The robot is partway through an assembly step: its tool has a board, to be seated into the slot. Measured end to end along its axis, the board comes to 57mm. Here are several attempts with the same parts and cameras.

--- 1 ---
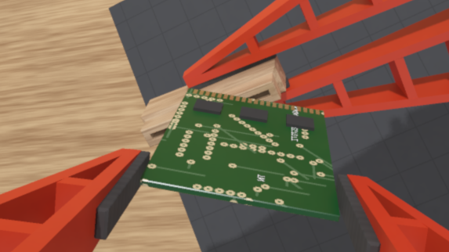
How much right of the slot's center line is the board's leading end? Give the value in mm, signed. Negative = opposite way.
14.5
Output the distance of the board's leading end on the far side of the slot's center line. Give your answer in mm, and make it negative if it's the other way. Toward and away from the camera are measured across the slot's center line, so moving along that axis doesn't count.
-10.3
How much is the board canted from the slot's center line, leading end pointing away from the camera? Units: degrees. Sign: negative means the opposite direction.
3
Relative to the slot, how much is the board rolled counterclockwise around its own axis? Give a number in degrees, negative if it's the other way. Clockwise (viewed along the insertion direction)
-32
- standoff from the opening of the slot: 3.6 mm

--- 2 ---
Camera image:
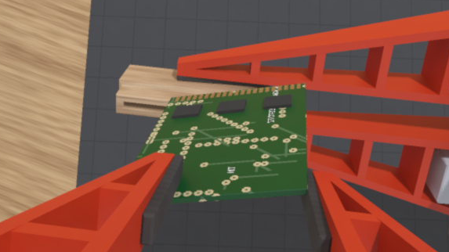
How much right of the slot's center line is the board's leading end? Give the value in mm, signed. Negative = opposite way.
14.3
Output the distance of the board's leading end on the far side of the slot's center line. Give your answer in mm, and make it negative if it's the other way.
-13.8
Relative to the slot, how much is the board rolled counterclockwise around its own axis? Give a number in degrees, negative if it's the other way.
15
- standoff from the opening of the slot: 3.7 mm
